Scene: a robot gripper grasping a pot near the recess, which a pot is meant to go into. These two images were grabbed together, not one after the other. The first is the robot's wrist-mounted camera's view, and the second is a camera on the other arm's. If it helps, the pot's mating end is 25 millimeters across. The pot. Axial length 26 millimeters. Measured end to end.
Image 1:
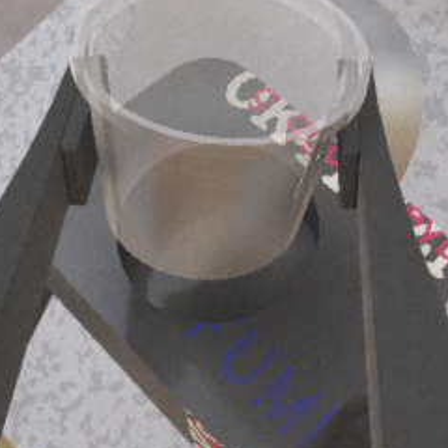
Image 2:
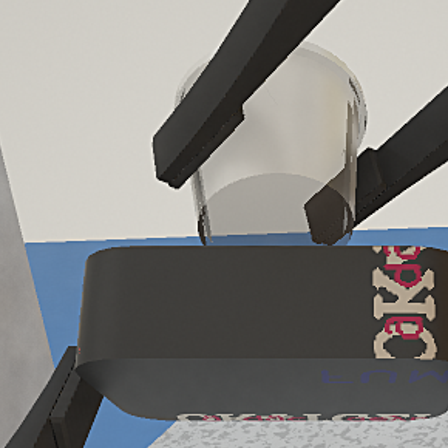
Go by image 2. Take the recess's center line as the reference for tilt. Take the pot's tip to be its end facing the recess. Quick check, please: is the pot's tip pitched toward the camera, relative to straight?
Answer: Yes
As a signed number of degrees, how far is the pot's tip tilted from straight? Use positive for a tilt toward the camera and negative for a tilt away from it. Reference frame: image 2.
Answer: +16°
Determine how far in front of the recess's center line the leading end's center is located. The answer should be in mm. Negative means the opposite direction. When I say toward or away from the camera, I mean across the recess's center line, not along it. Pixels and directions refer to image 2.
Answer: +2.6
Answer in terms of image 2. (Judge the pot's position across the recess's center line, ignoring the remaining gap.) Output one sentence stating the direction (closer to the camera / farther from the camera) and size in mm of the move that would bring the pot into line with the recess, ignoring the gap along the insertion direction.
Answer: Move it 2.6 mm farther from the camera.
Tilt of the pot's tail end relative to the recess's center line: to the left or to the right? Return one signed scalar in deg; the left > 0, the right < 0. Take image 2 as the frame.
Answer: +3
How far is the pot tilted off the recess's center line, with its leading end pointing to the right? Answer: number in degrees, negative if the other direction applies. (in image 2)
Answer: +3
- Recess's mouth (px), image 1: (218,226)
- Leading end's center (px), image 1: (204,203)
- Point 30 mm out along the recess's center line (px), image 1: (205,98)
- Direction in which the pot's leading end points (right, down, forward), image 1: [-0.15, 0.79, 0.59]
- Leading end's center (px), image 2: (276,228)
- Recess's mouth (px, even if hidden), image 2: (270,295)
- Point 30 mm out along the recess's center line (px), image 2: (274,130)
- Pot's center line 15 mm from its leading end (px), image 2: (273,161)
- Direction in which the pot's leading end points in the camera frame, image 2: [0.08, 0.84, -0.54]
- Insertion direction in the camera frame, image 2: [0.00, 0.96, -0.29]
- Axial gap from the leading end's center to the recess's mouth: 10.5 mm
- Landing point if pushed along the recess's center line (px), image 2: (274,289)
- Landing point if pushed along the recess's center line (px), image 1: (209,242)
